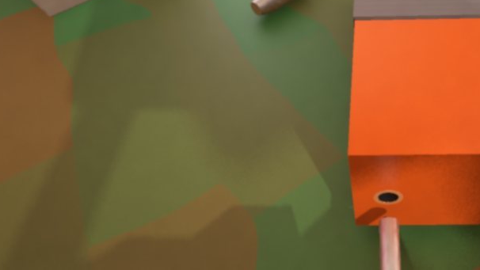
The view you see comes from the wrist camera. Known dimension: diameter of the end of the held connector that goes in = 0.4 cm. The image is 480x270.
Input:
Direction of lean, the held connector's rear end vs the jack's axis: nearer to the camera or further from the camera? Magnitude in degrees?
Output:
0 degrees
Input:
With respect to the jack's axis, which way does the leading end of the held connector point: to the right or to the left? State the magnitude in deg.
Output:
0 degrees
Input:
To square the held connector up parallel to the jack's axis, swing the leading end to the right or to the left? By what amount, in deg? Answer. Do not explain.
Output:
0 degrees
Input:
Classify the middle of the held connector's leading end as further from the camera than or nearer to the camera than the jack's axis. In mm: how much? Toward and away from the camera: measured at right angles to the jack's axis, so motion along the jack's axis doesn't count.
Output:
3.0 mm further
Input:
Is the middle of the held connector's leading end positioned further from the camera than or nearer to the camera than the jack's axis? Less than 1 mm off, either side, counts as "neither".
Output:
Further
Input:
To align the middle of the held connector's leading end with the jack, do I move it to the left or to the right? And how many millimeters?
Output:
0.1 mm right
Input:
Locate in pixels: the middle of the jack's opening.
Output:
[388, 197]
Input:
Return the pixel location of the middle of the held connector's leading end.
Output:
[388, 218]
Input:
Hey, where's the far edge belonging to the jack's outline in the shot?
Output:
[388, 202]
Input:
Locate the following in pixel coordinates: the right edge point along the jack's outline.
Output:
[398, 197]
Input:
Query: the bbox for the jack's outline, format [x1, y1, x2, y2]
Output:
[377, 192, 398, 202]
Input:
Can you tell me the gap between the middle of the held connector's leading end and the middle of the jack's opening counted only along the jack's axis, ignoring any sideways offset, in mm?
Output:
3.1
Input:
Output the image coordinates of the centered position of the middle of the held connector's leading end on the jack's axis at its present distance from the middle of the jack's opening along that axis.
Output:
[388, 212]
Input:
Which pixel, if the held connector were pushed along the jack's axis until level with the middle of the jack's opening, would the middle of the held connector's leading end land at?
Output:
[388, 204]
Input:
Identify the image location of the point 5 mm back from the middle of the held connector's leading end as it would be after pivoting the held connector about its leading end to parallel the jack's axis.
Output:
[389, 244]
